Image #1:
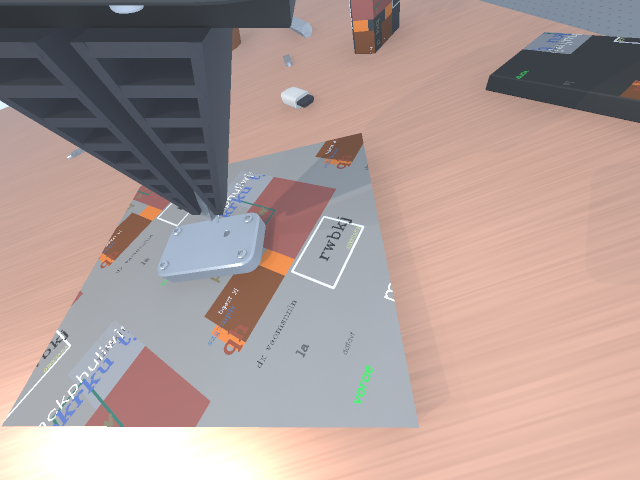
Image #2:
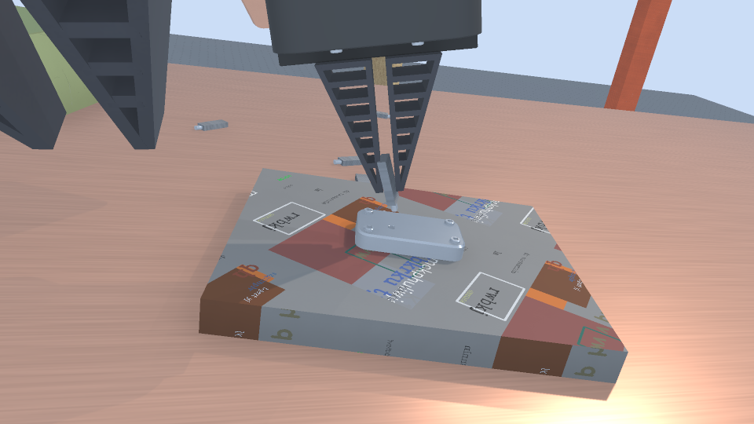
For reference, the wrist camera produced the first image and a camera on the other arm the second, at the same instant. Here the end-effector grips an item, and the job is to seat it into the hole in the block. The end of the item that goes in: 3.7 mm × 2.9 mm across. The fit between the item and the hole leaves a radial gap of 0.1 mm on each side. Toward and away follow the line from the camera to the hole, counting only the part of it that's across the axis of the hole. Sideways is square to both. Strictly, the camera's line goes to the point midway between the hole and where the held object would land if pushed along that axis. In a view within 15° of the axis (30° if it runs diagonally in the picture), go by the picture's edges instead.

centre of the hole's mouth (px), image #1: (226, 233)
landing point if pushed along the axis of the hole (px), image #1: (225, 233)
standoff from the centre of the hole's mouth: 9.5 mm
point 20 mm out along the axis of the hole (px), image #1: (200, 207)

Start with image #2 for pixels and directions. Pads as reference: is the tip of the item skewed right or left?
right
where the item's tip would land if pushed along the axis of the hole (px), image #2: (392, 227)
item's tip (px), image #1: (214, 222)
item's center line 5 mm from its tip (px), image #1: (212, 214)

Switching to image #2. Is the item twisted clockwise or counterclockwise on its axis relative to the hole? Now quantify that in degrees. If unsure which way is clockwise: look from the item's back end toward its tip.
Unclear from this view: probably between 31 degrees clockwise and 6 degrees counterclockwise. I'd look again from closer, or from another side.

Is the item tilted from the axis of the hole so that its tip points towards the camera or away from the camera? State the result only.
away
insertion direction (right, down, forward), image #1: [0.24, 0.54, 0.81]
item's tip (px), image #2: (395, 209)
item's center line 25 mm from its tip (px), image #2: (384, 165)

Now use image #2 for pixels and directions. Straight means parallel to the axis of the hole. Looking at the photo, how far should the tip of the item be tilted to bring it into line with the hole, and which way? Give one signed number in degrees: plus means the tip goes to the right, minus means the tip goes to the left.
-20°
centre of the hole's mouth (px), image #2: (391, 227)
